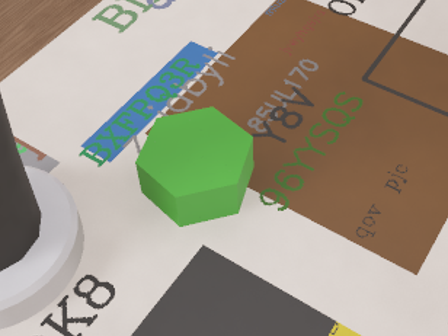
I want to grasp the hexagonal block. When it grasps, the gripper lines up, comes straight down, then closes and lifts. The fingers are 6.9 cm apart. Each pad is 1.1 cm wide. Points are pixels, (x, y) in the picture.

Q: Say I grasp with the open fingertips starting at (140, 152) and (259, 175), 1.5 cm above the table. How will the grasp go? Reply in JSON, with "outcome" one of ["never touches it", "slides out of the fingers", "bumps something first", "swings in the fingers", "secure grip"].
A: {"outcome": "secure grip"}
